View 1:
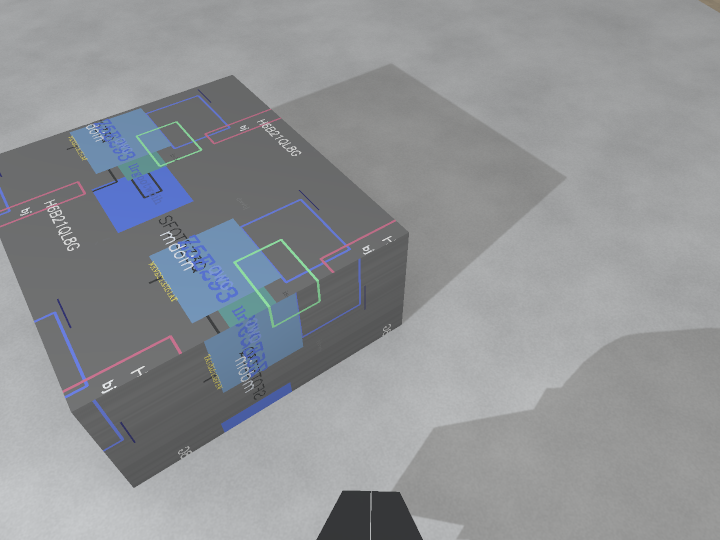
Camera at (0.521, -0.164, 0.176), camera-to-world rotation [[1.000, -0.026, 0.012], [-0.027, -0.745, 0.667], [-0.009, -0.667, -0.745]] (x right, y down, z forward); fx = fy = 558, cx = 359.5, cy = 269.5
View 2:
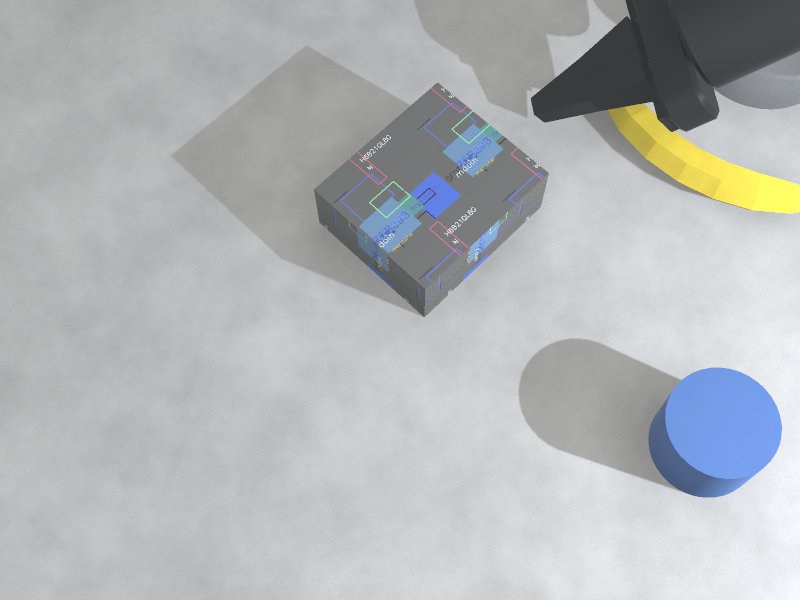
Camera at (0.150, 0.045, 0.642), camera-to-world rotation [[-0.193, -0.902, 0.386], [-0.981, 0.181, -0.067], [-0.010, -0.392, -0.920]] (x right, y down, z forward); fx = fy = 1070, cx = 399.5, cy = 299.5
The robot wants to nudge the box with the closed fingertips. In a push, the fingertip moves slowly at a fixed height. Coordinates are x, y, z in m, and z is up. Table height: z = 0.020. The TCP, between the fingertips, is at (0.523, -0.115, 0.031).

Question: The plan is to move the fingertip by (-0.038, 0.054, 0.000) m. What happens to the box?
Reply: It slides along with almost no turn.
